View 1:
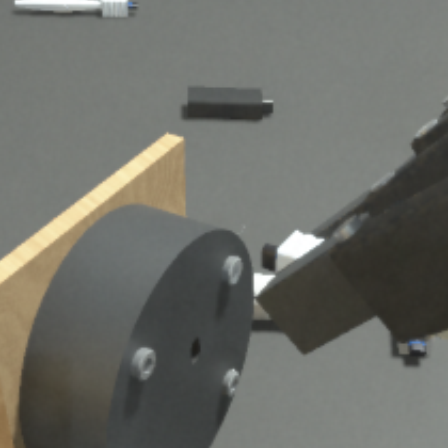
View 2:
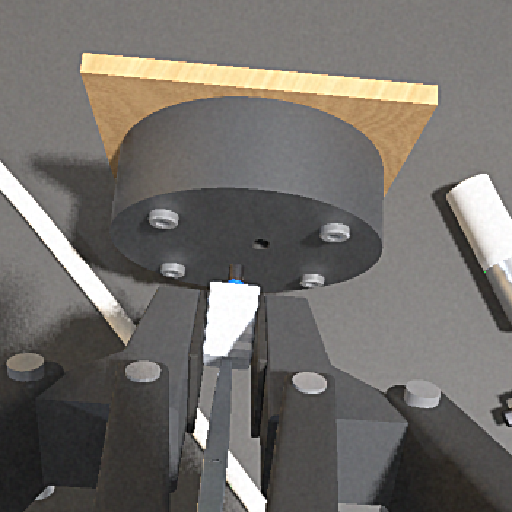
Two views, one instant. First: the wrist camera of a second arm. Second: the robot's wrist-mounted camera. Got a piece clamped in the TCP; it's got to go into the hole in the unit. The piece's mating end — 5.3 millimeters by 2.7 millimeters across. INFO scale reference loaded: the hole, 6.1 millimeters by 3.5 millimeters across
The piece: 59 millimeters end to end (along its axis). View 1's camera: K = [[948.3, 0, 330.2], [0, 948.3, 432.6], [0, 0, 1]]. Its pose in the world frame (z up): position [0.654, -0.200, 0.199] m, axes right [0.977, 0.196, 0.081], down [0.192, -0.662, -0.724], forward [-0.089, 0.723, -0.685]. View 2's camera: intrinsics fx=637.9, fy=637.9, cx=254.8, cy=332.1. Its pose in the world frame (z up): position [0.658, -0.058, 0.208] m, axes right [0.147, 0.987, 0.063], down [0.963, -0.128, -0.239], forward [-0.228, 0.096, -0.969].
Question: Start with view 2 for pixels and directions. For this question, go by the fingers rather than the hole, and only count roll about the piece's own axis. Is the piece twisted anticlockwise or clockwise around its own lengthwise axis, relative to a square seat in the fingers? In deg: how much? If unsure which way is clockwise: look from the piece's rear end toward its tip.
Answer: 0.0°

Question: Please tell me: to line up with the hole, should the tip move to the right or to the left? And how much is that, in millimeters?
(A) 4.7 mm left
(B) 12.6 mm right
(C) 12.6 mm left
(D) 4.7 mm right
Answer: D

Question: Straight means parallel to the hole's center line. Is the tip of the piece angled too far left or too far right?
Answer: Too far right

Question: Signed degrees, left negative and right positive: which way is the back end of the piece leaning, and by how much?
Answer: -2.2°

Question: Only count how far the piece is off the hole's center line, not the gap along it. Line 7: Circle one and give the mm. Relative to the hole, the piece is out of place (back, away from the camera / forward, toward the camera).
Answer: Forward, toward the camera, 34.8 mm

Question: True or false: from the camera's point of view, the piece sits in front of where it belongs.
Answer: True

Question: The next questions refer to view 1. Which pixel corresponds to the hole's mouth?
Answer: [195, 350]

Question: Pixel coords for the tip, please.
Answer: [264, 255]

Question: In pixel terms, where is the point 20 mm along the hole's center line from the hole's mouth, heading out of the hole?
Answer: [275, 377]

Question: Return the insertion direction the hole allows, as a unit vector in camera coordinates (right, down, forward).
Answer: [-0.92, -0.32, 0.24]

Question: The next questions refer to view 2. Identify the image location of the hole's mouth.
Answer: [261, 244]

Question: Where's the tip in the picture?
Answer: [236, 268]

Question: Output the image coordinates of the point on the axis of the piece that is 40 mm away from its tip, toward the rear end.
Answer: [212, 493]

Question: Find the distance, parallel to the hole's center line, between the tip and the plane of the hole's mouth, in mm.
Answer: 18.9 mm

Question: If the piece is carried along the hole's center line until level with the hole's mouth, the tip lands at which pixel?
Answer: [243, 174]

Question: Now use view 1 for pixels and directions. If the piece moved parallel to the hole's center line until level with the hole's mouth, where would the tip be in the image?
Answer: [178, 228]
